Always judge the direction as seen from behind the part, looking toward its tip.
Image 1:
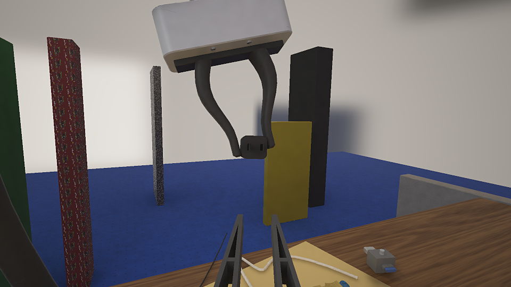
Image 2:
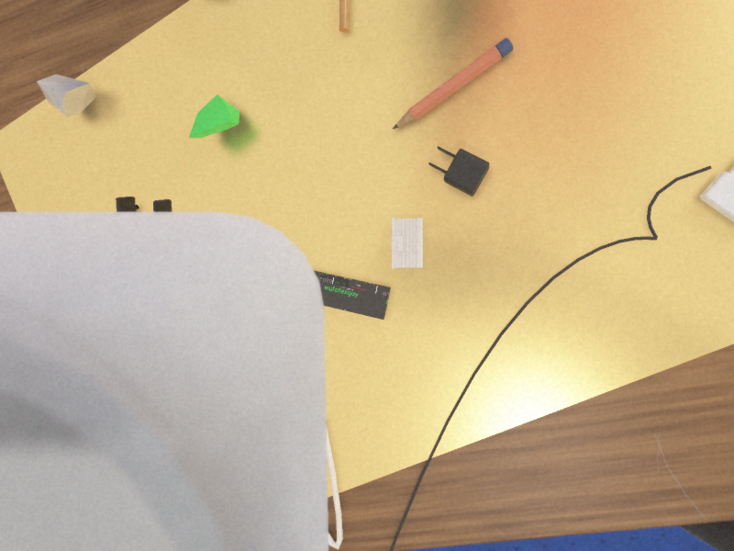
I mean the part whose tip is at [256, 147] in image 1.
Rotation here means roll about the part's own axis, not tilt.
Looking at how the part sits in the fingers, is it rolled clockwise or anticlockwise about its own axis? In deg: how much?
anticlockwise, 16.1°
